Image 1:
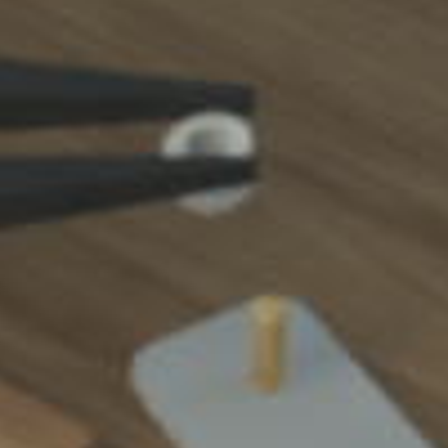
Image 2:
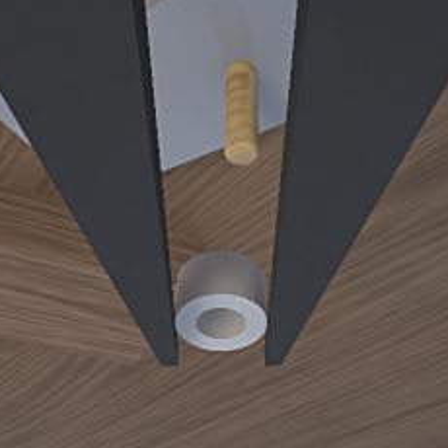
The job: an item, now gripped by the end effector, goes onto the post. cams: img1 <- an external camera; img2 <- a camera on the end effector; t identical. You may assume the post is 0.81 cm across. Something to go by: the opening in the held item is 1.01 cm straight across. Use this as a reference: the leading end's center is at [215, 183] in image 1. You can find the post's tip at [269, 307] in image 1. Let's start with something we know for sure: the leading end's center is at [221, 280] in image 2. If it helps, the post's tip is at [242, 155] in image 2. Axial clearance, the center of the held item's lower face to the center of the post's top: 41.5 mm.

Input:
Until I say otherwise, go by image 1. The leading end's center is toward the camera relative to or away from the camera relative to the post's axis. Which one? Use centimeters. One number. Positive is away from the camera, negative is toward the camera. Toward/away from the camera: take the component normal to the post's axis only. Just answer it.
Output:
-0.54
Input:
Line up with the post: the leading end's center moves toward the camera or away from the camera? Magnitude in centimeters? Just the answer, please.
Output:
away, 0.54 cm
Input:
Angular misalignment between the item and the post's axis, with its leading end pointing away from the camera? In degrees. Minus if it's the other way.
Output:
0.4
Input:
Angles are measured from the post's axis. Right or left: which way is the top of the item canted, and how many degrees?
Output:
Left, 9.7 degrees
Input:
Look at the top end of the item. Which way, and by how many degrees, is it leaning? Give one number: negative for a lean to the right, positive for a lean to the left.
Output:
+9.7°
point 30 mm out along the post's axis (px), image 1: [273, 208]
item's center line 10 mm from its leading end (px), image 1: [207, 147]
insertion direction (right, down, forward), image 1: [-0.01, 0.62, 0.79]
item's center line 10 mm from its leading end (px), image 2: [221, 319]
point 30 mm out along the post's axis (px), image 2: [243, 265]
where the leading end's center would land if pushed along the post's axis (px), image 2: [221, 116]
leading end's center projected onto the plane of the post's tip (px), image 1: [213, 322]
